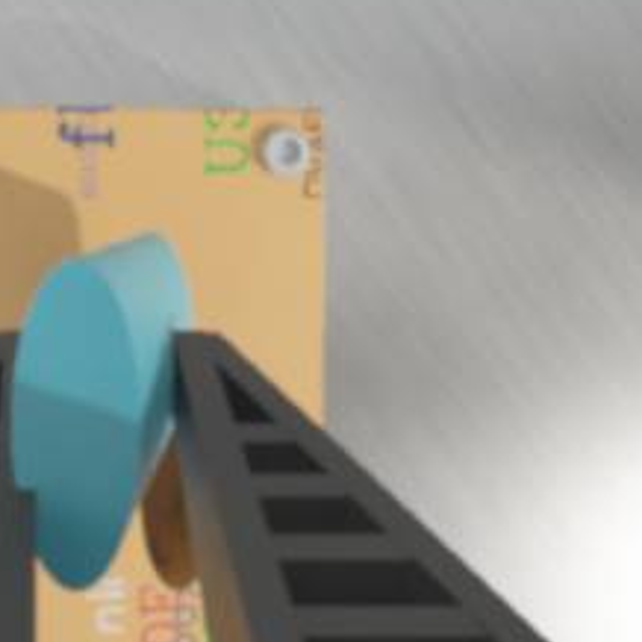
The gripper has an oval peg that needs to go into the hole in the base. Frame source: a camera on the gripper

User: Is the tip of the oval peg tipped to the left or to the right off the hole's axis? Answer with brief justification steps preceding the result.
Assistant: Tip at (151, 335)
50 mm back along its center line: (100, 396)
If it were straight, that would be at (289, 404)
The difference has a component of 181.7 px to the left
At about 11.68 px/mm, that's 181.7 / 11.68 = 15.6 mm
Its rear end leans asin(15.6 / 50) = 18° that way, so its tip points to the right
Answer: Right

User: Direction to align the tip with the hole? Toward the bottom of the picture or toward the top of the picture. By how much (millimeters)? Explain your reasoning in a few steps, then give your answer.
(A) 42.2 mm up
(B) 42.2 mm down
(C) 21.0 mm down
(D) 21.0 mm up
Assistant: Tip at (151, 335), hole at (178, 492)
Gap along the axis ≈ 10.0 mm
Pushed straight in, it lands at (133, 326)
Its miss has a component of 168.0 px toward the top of the picture
Scale that way ≈ 7.99 px/mm
Offset = 168.0 / 7.99 = 21.0 mm
Answer: C

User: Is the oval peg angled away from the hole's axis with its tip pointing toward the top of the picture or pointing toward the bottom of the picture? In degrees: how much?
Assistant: Down, 1°

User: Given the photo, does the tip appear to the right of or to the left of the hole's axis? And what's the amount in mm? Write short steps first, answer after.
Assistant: Tip at (151, 335), hole at (178, 492)
Gap along the axis ≈ 10.0 mm
Pushed straight in, it lands at (133, 326)
Its miss has a component of 45.4 px to the left
Scale that way ≈ 7.84 px/mm
Offset = 45.4 / 7.84 = 5.8 mm
Answer: Left, 5.8 mm
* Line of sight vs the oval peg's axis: 8°
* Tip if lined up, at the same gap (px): (199, 511)
